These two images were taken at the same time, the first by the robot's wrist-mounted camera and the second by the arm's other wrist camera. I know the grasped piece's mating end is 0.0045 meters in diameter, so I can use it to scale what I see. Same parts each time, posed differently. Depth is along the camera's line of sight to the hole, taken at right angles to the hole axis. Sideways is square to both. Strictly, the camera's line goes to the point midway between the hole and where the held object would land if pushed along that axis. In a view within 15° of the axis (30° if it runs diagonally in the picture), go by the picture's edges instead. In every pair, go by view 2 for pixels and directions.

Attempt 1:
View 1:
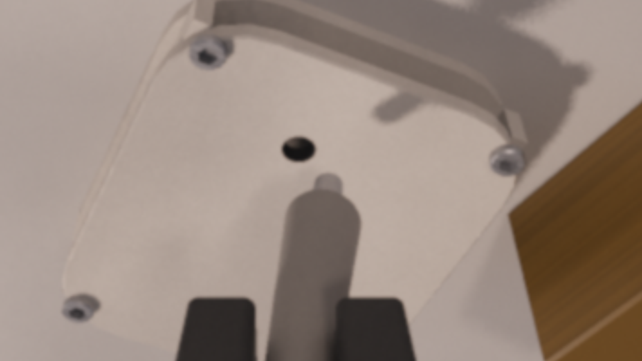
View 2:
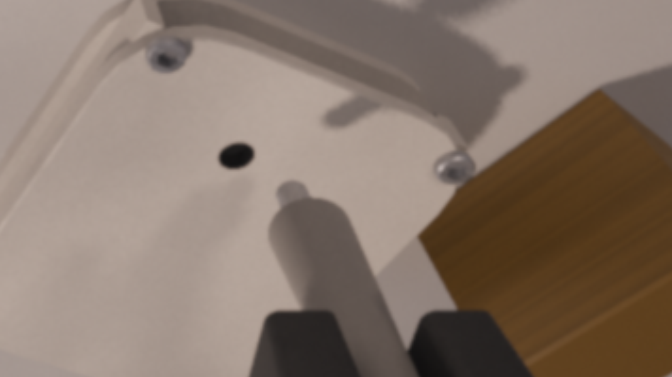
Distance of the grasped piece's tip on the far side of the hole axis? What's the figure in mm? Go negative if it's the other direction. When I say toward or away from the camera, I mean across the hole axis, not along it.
-1
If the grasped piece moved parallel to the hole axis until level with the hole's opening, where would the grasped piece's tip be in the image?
(269, 141)

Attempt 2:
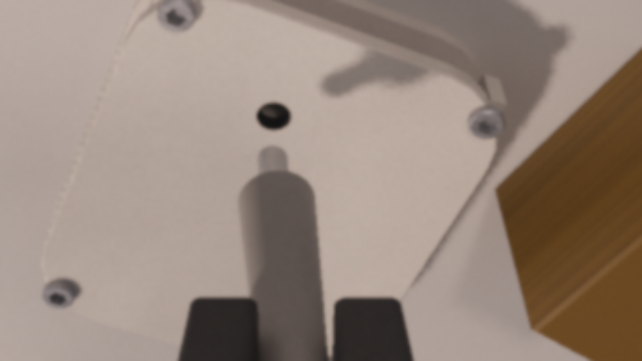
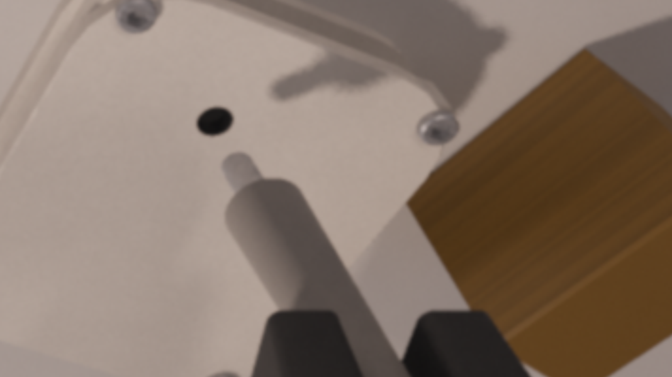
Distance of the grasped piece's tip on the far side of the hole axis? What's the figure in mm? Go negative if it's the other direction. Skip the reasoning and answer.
-1
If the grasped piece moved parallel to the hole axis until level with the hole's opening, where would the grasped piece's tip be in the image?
(215, 115)
